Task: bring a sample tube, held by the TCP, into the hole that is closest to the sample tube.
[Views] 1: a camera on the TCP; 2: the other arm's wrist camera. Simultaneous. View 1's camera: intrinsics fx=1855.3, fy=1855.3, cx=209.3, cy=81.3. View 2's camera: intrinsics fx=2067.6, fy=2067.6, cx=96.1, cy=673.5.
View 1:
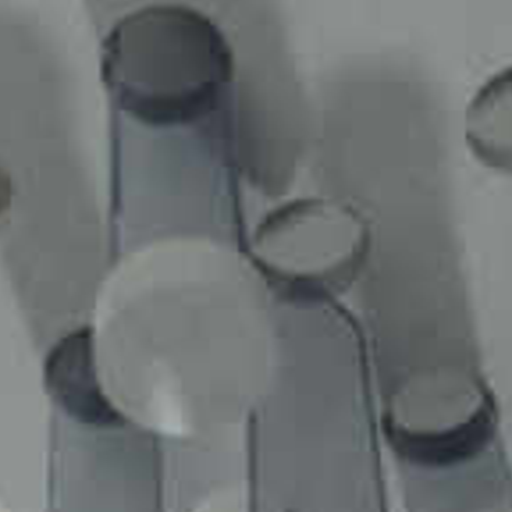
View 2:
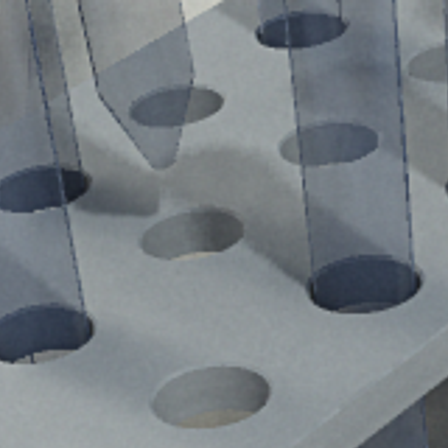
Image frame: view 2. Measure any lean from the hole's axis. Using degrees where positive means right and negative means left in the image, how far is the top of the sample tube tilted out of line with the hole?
-2.9°
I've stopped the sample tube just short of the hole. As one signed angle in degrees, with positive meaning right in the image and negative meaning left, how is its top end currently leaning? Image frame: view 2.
-2.9°
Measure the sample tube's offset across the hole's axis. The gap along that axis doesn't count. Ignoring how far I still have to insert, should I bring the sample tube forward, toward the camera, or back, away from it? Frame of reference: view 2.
I should bring it forward.
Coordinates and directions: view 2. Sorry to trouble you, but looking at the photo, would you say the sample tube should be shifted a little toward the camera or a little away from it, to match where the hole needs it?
toward
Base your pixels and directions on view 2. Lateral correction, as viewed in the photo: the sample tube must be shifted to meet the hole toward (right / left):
Right
